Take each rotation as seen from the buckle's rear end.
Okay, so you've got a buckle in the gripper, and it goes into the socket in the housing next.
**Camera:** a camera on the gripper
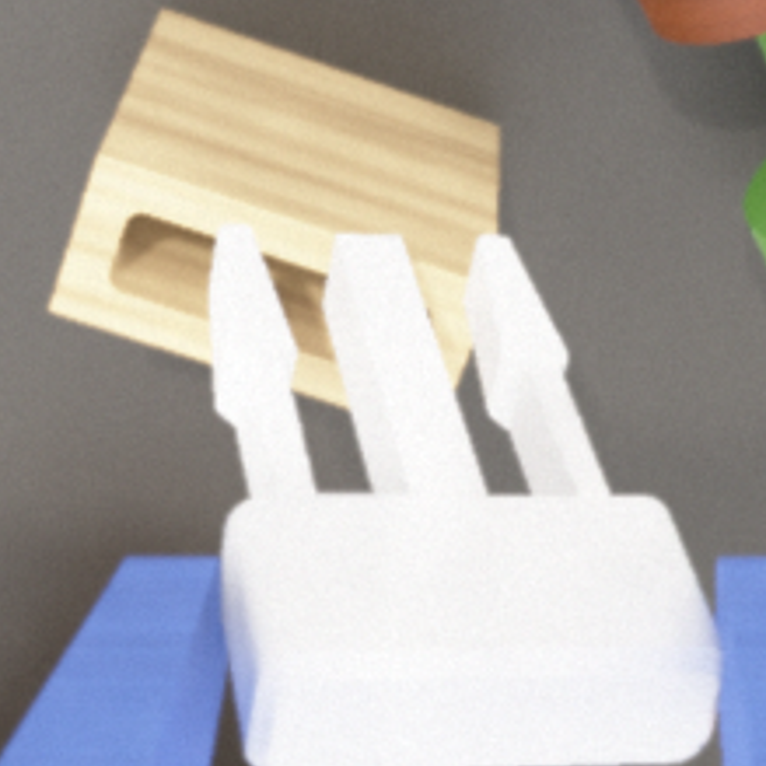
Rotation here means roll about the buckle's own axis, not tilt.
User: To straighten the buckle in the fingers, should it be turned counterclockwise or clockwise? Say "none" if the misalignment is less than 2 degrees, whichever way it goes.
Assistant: counterclockwise
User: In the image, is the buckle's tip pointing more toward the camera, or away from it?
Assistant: away
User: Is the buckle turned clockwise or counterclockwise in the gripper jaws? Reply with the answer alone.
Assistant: clockwise
